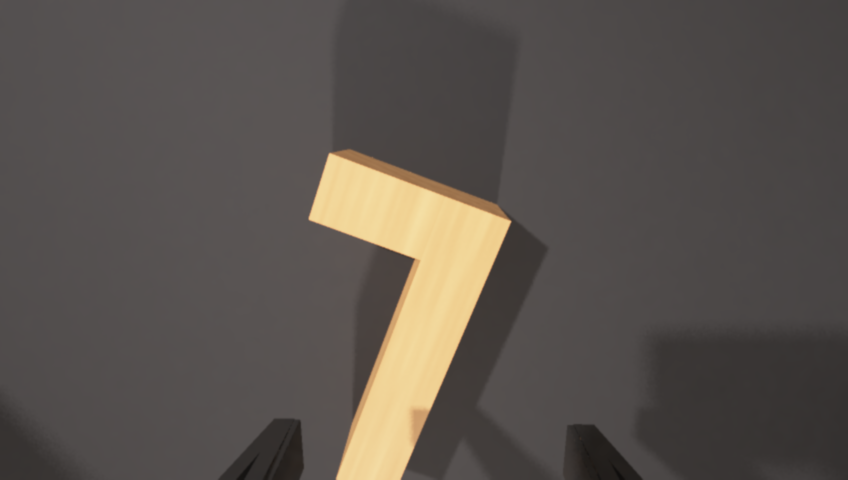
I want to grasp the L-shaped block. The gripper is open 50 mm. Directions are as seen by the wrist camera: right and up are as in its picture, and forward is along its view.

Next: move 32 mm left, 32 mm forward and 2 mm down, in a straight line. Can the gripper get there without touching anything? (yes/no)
yes
